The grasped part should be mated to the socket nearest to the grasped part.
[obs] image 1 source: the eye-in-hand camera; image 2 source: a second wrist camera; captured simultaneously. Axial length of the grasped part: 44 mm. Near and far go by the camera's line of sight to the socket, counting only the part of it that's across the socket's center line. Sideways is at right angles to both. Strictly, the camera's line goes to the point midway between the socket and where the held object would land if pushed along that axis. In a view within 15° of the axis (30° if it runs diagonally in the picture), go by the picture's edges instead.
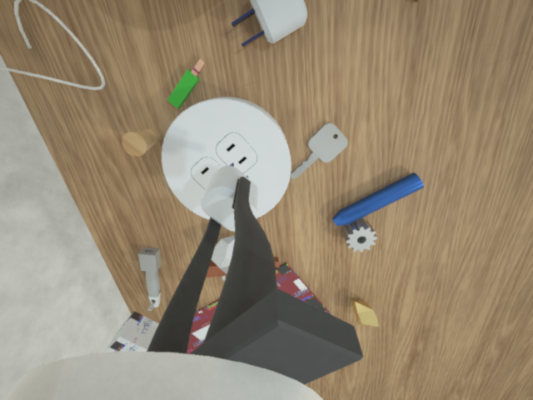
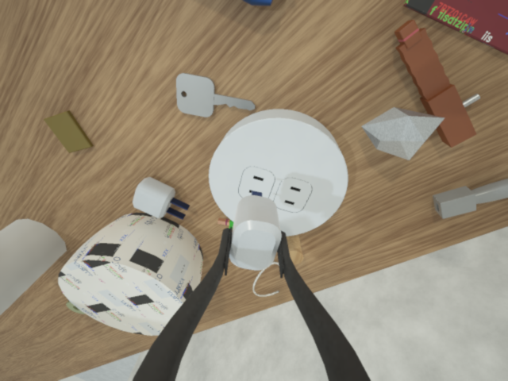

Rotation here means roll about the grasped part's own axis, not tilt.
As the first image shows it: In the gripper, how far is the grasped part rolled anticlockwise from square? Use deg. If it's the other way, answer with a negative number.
-8
